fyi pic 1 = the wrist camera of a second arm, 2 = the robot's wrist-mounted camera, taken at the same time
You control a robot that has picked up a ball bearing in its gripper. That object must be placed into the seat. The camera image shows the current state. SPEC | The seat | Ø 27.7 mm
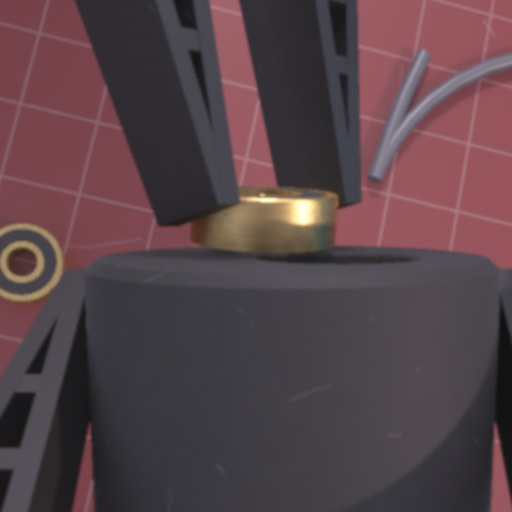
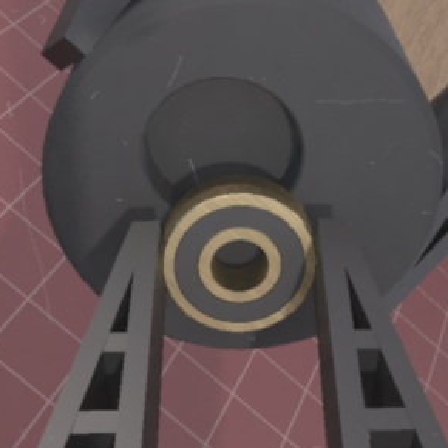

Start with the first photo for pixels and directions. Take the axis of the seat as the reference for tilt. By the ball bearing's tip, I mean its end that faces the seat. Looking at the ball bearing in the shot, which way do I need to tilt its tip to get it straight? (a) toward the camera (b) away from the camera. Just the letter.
a

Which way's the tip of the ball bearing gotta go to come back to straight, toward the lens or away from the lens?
Toward

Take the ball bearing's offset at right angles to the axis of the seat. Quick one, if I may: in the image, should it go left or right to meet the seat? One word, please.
right

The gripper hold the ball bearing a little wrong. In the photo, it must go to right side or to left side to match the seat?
Right side

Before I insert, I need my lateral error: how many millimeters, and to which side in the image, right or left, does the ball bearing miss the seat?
13 mm, left

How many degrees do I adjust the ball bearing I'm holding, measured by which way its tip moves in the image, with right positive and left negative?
2.4°

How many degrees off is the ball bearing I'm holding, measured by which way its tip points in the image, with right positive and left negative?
-2.4°

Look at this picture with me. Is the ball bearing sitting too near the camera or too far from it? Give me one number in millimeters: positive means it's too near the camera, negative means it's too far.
-9 mm

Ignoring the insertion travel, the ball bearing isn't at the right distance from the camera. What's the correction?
Bring it closer to the camera.

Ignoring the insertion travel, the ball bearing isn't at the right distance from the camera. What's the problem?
It's too far from the camera.
